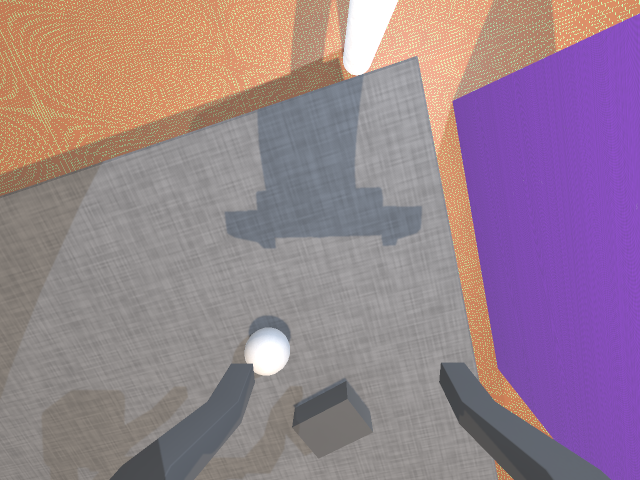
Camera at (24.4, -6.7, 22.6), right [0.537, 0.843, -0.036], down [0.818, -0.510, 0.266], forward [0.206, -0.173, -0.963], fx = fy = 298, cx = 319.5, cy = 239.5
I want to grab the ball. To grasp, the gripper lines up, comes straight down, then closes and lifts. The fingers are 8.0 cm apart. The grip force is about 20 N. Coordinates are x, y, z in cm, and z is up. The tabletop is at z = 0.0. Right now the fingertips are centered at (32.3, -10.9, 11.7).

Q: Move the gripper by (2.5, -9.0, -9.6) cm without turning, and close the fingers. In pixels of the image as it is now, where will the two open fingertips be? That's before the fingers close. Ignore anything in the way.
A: (213, 361) and (310, 360)

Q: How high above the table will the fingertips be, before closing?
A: 2.1 cm

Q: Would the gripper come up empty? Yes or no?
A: No
